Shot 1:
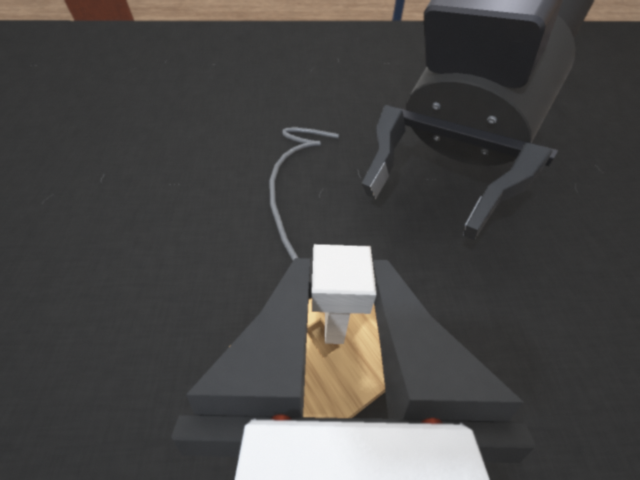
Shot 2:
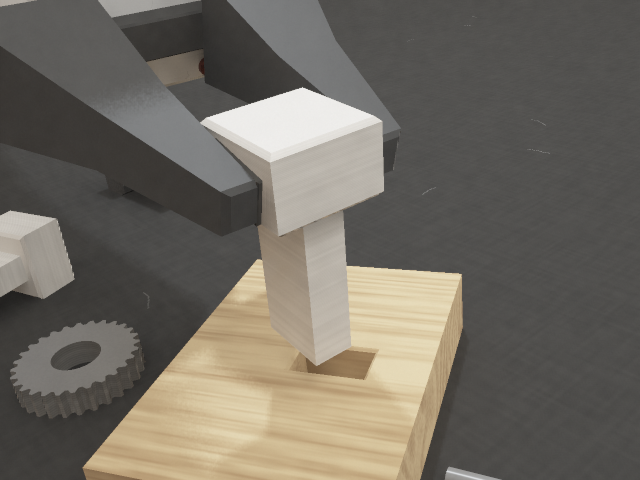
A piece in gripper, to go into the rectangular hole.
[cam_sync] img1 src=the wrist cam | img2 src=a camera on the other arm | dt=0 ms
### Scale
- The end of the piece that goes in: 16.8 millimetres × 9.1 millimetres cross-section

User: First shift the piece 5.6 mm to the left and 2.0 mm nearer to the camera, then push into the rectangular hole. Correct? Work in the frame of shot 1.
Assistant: No. Tilt the piece's upper end 5.3° nearer to the camera, pivoting on its bottom. Roll it 34.7° anticlockwise, as seen from its upper end. Then make that move, and guide it straight in.
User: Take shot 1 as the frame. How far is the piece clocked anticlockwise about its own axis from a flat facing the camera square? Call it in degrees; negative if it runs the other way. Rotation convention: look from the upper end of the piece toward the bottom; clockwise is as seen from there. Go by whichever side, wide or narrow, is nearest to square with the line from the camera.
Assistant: 8.8
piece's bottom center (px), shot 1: (334, 327)
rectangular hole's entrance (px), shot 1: (322, 337)
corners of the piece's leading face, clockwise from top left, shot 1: (325, 312), (342, 313), (343, 344), (324, 343)
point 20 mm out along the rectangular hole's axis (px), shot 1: (323, 322)
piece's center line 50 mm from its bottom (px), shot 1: (343, 266)
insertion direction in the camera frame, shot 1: [-0.02, 0.61, 0.79]
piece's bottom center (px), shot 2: (310, 336)
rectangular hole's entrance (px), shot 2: (332, 359)
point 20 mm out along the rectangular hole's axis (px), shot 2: (322, 283)
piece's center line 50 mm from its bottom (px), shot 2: (288, 117)
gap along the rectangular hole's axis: 9.8 mm
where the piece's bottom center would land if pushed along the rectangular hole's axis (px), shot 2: (315, 373)
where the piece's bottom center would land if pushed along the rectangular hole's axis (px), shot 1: (333, 334)
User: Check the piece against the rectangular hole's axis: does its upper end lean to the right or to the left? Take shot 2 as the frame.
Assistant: right
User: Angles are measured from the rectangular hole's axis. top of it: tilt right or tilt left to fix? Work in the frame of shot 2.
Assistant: left
